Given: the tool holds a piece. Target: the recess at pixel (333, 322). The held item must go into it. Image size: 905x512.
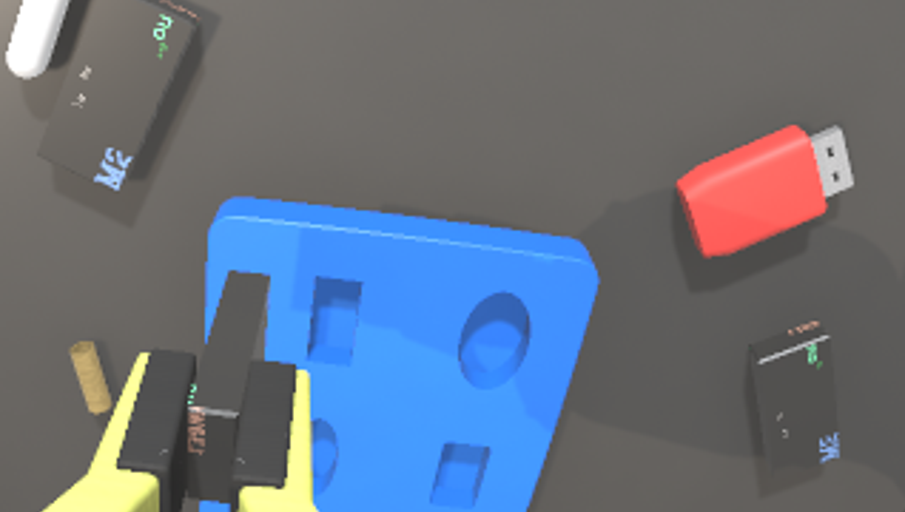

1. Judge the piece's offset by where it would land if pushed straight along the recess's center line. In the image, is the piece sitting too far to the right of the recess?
No

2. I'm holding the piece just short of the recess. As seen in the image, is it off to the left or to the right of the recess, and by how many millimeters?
To the left, 18.0 mm

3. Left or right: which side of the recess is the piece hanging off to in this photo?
left

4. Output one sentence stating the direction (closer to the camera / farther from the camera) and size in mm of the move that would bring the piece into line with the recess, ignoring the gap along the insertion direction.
Move it 10.2 mm farther from the camera.

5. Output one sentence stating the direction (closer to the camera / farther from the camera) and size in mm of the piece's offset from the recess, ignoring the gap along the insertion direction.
The piece is 10.2 mm closer to the camera.

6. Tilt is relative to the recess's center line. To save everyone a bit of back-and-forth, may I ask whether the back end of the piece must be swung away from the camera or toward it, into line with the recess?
Toward
